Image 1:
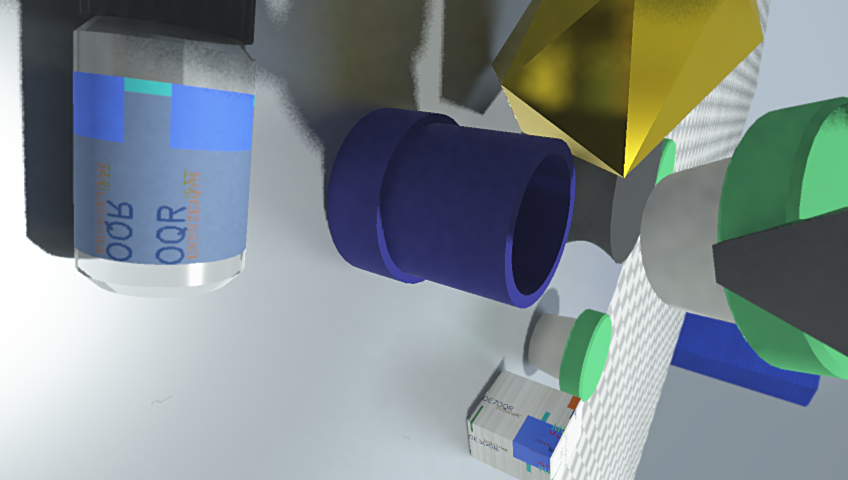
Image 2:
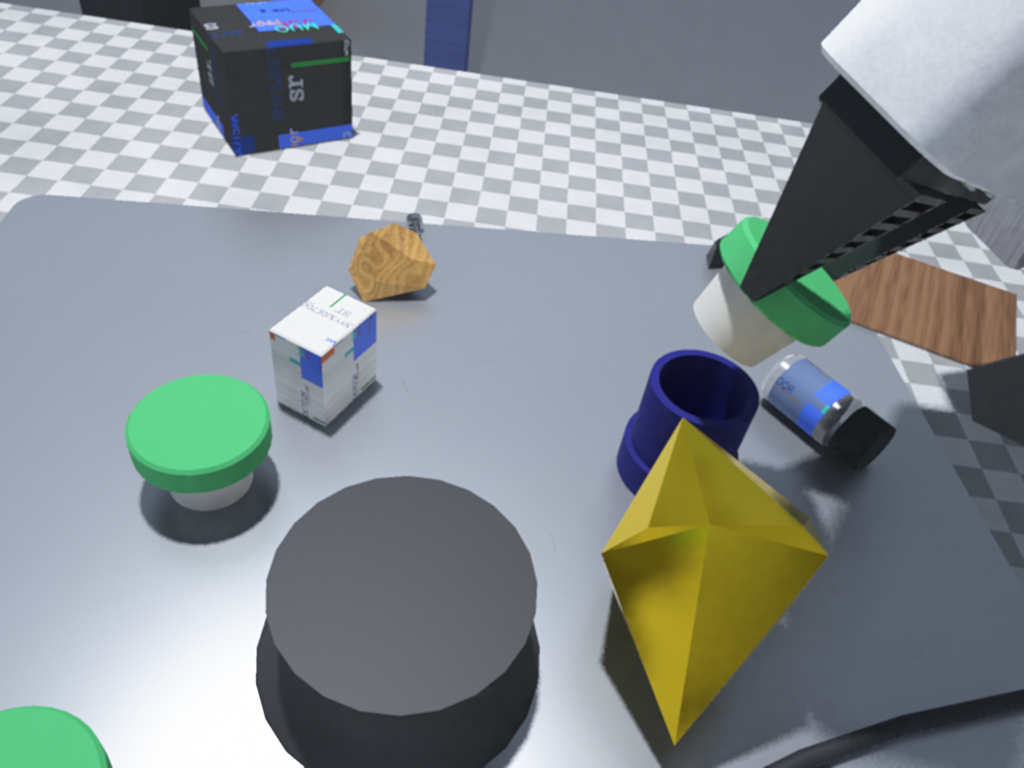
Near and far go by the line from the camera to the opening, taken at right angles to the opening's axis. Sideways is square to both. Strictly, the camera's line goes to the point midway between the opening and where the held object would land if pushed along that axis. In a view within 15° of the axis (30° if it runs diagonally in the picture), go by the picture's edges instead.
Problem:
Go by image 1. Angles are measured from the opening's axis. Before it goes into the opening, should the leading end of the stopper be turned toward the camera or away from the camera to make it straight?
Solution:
toward

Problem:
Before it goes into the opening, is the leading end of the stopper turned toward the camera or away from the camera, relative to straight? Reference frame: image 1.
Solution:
away

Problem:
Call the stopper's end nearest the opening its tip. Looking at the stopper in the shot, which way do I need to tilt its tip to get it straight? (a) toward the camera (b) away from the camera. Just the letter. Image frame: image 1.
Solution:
a

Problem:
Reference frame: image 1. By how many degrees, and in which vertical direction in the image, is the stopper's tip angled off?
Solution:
11° down

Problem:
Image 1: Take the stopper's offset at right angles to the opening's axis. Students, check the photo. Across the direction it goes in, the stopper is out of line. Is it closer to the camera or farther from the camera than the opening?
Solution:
Farther

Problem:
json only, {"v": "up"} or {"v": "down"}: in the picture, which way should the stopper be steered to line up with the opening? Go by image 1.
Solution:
{"v": "down"}

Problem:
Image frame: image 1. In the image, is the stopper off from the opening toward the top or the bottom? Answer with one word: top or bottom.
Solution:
top
